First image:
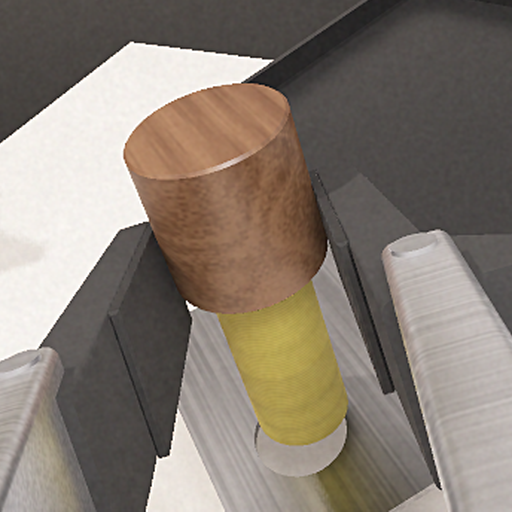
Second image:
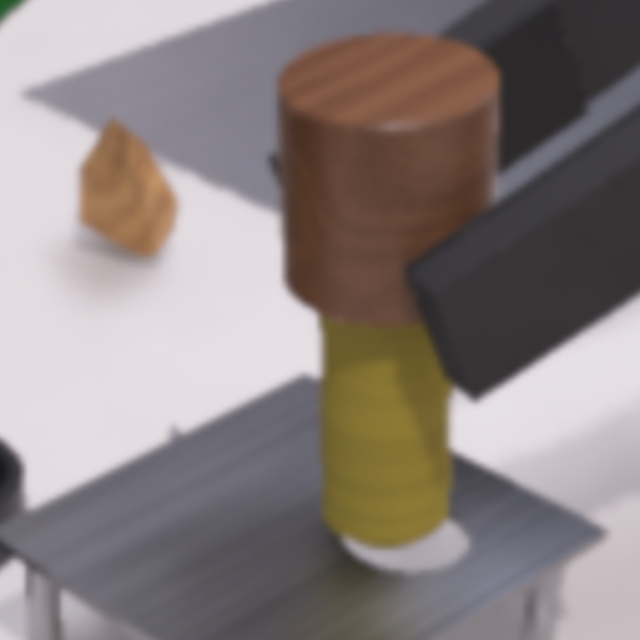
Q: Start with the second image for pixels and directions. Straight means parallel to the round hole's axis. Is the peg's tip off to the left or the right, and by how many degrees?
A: The right, 4°

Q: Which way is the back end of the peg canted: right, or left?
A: It's canted left.

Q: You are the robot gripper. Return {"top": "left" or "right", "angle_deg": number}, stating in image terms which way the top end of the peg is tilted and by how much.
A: {"top": "left", "angle_deg": 4}

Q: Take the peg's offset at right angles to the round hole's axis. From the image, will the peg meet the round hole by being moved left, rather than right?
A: No
